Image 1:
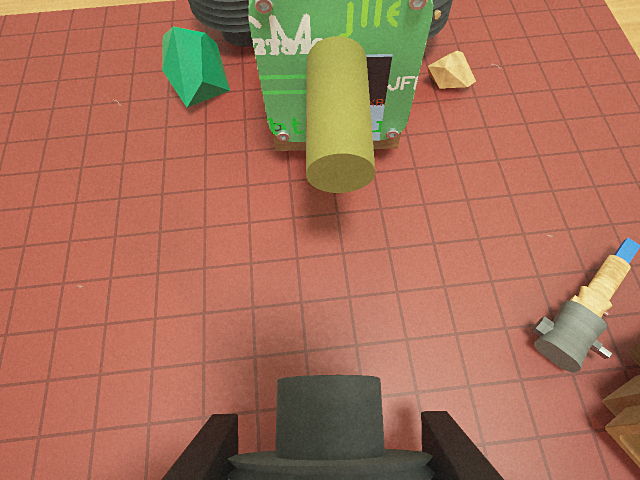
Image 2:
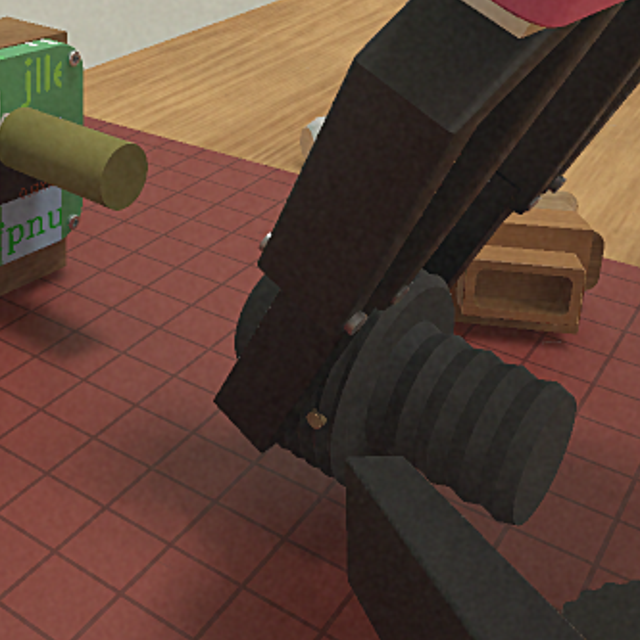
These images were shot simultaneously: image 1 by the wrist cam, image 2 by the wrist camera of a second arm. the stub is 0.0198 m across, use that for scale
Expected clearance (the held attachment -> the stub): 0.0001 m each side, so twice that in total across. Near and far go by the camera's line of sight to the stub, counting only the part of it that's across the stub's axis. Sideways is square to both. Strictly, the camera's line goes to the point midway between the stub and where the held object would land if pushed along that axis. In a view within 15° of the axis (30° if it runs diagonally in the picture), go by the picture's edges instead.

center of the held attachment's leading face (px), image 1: (328, 379)
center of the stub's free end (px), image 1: (340, 174)
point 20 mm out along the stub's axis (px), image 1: (342, 237)
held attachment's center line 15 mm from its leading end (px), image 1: (329, 439)
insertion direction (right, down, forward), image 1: [-0.01, -0.90, 0.44]
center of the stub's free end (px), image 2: (124, 177)
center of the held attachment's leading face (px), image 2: (268, 314)
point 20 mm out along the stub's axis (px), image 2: (179, 197)
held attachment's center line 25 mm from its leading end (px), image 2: (357, 361)
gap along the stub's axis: 53 mm
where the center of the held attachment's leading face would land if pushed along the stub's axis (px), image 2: (112, 245)
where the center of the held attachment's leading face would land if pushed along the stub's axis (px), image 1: (325, 209)

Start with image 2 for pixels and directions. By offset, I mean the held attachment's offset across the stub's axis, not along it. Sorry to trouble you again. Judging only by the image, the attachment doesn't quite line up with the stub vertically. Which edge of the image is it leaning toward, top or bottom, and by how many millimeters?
Bottom, 19 mm

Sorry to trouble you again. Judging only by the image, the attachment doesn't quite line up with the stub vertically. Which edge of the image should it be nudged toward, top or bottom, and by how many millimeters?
Top, 19 mm

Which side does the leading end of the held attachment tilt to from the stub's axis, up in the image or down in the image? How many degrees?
3.6° up

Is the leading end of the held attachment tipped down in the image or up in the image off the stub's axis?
up

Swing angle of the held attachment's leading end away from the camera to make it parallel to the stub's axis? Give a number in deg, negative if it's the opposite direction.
2.4

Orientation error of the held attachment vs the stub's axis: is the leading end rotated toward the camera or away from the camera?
toward

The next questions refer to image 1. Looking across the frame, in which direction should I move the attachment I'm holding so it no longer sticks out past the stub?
To the right.

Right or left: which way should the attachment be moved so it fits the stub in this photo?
right
